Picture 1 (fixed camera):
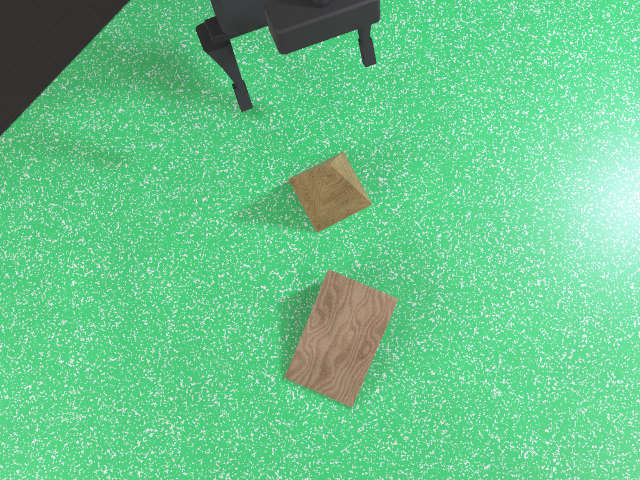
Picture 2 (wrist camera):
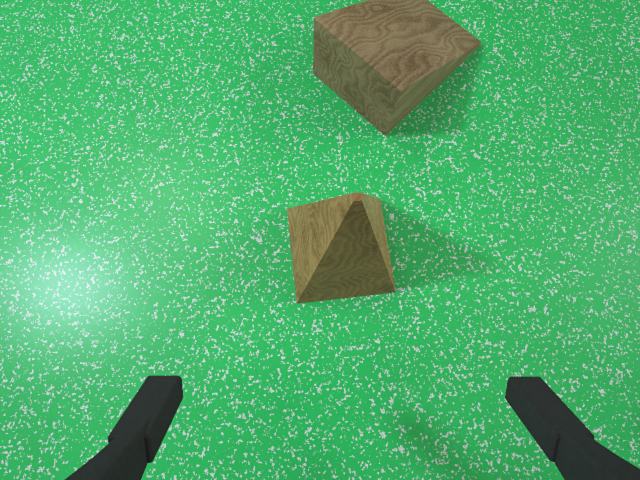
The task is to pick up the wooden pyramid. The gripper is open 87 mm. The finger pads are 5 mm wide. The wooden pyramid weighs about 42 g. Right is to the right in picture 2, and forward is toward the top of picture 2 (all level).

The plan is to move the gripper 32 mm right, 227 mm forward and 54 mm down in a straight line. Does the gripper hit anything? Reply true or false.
false
